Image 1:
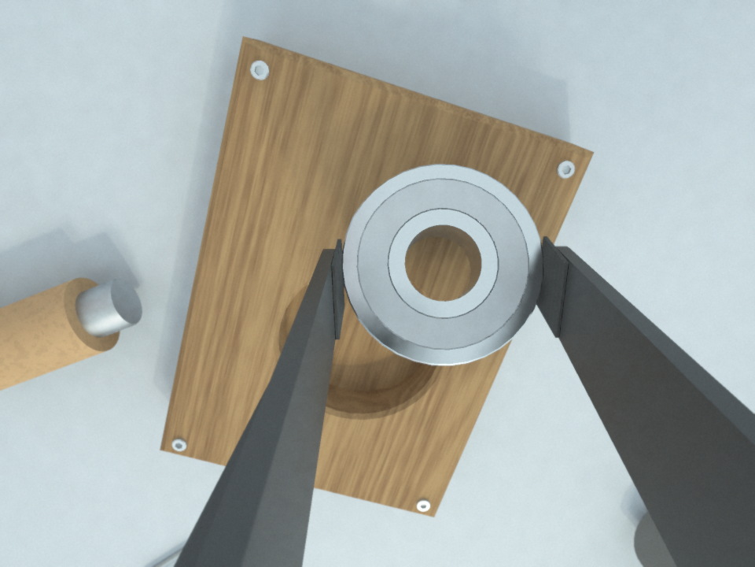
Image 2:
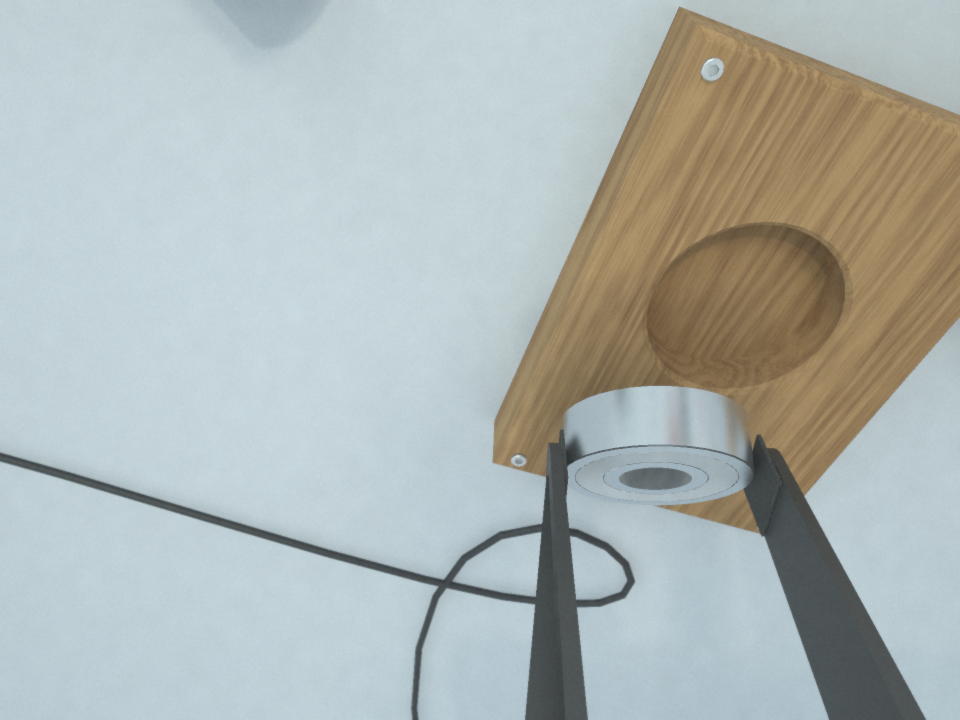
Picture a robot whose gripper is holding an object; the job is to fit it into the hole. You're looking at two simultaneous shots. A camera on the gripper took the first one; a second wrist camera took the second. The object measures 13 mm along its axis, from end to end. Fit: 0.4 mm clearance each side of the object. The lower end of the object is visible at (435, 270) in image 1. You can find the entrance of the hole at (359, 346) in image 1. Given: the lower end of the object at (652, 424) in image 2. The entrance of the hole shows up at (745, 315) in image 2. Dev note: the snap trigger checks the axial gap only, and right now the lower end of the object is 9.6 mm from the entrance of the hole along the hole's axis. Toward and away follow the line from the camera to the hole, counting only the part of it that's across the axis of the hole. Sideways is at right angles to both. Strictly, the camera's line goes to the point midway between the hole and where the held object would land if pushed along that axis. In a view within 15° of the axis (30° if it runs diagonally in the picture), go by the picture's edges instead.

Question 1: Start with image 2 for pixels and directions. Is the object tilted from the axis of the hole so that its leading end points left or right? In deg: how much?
12.1 deg right
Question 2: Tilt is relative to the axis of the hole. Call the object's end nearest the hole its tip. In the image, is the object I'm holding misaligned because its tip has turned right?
Yes
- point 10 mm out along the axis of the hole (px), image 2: (757, 341)
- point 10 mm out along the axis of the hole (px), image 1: (358, 365)
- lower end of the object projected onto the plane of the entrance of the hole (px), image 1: (432, 257)
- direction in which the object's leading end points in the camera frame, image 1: [-0.02, 0.10, 0.99]
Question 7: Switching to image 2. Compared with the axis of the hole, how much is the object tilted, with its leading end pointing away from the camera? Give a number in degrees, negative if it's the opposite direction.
-24.2
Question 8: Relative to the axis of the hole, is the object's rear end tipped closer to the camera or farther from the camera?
farther
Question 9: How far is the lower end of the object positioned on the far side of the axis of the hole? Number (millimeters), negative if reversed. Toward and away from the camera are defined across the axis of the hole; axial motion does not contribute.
14
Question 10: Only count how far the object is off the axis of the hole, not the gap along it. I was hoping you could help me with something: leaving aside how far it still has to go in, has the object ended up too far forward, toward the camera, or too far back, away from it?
back
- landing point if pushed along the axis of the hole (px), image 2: (646, 398)
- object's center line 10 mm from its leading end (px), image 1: (441, 264)
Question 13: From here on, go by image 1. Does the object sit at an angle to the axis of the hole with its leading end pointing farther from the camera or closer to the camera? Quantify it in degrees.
26.7 deg farther
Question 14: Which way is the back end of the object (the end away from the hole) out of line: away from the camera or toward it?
Toward it
